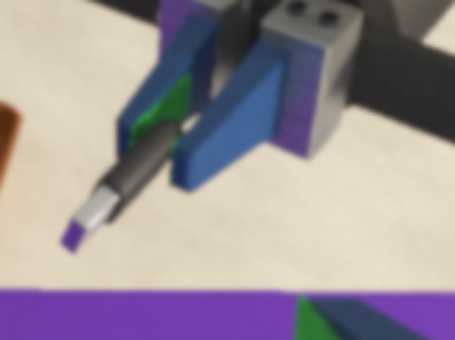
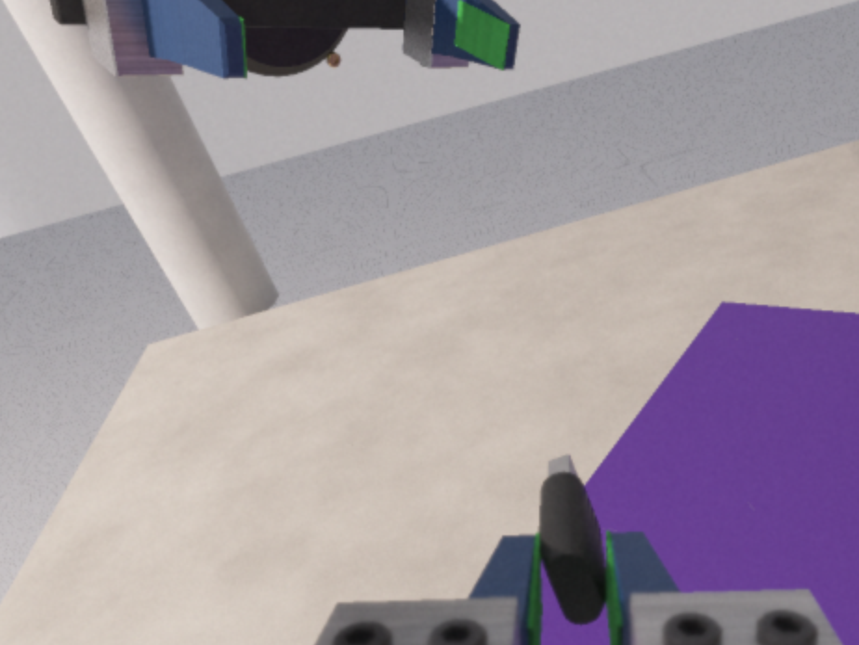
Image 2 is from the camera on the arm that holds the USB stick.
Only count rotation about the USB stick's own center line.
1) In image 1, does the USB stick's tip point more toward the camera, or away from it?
toward
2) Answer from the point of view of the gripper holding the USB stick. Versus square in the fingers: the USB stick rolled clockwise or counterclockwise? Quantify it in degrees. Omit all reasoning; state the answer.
19° counterclockwise
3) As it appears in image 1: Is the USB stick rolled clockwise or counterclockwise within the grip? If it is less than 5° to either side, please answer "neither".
clockwise
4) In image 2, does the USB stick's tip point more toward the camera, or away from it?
away
